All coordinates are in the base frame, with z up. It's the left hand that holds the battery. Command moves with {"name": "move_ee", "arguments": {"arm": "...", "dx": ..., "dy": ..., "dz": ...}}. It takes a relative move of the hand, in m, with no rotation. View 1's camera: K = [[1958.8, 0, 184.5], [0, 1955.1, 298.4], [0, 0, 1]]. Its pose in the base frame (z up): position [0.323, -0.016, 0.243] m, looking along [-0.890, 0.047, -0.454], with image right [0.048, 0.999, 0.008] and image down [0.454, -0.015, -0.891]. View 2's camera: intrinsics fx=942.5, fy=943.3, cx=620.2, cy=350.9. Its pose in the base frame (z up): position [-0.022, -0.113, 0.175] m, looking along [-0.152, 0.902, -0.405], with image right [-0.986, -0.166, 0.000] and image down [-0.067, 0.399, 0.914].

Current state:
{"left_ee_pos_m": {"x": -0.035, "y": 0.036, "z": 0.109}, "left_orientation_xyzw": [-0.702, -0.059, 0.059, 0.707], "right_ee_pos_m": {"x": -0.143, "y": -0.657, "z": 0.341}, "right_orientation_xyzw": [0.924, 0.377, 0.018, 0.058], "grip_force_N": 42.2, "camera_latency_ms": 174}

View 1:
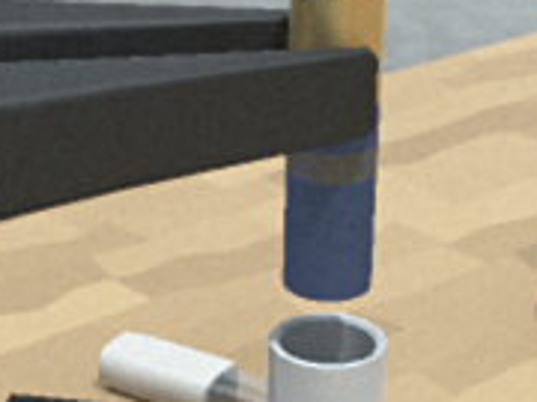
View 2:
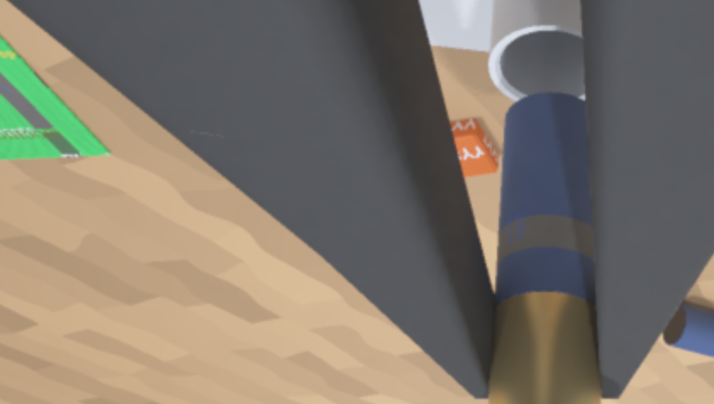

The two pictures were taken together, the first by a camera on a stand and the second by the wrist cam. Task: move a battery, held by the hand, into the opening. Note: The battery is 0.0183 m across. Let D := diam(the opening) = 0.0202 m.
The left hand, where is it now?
{"x": -0.035, "y": 0.036, "z": 0.109}
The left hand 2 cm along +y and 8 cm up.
{"name": "move_ee", "arguments": {"arm": "left", "dx": 0.000, "dy": 0.020, "dz": 0.080}}
